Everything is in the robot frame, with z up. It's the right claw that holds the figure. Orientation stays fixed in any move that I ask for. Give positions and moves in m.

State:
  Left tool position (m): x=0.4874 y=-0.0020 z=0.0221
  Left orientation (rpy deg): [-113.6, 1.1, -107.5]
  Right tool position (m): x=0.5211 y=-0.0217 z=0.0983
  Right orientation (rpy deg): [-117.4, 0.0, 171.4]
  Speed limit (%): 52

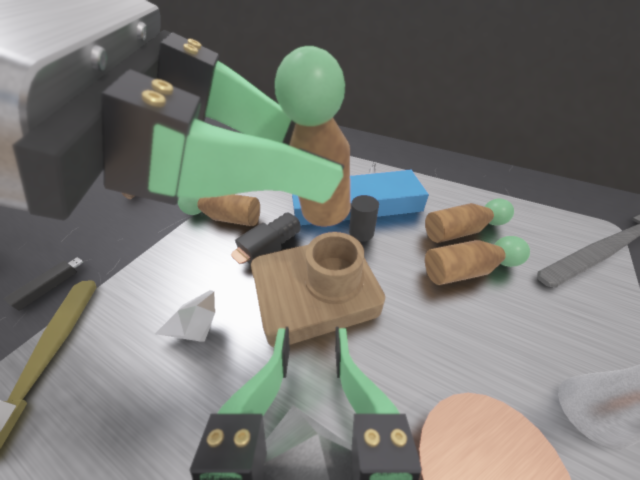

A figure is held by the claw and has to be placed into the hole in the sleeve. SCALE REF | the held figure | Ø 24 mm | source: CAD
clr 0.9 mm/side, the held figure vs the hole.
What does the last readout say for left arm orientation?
[-113.6, 1.1, -107.5]
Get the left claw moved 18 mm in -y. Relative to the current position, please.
x=0.0000 y=-0.0180 z=0.0000
